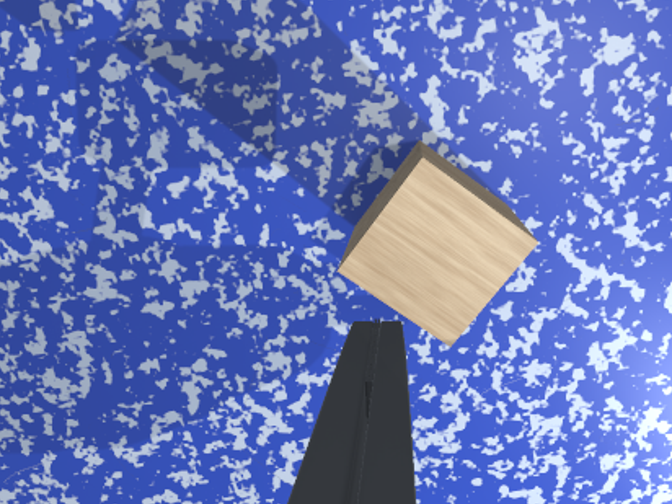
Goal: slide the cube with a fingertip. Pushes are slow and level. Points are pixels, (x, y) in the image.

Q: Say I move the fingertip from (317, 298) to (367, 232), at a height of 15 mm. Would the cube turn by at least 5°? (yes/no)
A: yes
